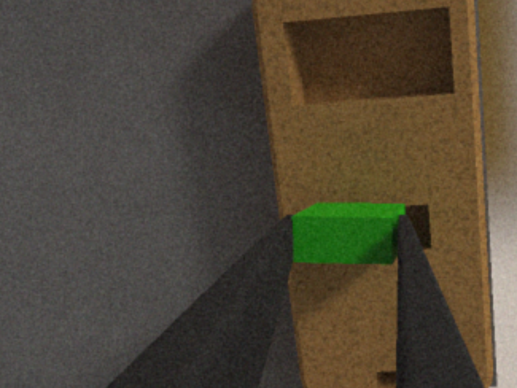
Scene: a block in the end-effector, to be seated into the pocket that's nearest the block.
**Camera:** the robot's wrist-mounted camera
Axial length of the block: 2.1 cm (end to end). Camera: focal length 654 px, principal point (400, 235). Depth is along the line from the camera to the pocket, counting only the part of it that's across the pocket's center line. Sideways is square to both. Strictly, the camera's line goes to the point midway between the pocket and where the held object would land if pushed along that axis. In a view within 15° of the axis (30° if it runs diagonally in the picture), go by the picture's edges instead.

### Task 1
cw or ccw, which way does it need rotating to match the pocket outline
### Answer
ccw
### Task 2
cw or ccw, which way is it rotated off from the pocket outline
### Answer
cw
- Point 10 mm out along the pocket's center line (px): (379, 240)
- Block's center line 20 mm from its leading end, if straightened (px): (347, 245)
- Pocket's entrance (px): (384, 229)
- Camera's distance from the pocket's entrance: 16.0 cm
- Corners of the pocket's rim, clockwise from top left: (337, 210), (428, 204), (431, 248), (341, 253)
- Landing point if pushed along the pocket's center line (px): (362, 220)
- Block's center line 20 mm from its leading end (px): (342, 239)
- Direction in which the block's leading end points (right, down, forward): [0.13, -0.18, 0.97]
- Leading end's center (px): (361, 223)
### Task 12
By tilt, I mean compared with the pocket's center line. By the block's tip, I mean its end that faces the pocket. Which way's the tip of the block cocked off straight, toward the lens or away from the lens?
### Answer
Away
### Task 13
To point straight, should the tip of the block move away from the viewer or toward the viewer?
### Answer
toward
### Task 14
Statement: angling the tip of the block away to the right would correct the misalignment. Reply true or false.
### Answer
false
